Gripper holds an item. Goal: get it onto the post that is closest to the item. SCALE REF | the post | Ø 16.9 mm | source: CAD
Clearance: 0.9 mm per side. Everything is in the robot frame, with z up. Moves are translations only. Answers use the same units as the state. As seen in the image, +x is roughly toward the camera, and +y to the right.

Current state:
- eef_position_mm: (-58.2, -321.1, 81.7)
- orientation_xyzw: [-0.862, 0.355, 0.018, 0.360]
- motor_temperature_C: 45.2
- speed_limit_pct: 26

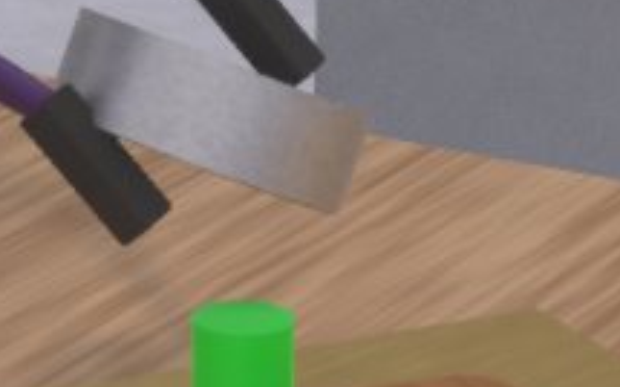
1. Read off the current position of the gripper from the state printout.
(-58.2, -321.1, 81.7)
